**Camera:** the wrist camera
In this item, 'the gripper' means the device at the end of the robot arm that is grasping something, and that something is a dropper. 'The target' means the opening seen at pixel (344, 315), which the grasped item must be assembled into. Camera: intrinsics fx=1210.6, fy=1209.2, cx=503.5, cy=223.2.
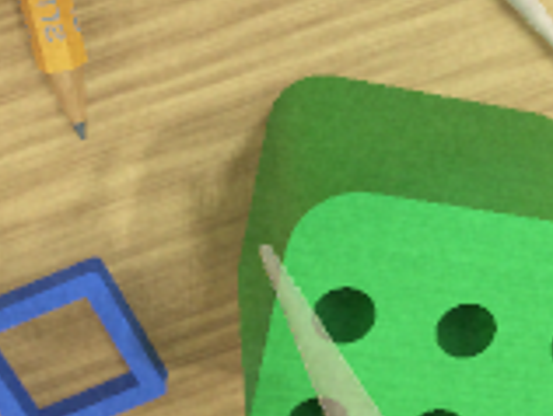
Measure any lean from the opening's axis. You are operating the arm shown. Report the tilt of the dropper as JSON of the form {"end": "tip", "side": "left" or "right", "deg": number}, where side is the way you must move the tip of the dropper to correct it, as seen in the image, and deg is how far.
{"end": "tip", "side": "right", "deg": 13}
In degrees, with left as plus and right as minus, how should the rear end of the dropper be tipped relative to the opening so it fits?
+13°
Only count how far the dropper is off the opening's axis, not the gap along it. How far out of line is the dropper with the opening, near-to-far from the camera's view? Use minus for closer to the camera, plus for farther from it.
-16 mm
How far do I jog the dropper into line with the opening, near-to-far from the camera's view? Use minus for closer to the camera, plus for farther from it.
+16 mm
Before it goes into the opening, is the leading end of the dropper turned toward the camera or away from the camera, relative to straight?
toward
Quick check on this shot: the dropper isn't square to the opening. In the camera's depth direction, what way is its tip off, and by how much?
Toward the camera, 16°
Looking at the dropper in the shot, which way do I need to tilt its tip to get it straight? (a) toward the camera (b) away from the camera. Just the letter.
b
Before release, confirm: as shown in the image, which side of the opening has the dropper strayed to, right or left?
Left
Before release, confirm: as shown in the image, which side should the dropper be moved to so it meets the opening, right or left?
Right
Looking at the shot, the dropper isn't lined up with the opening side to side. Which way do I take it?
Right
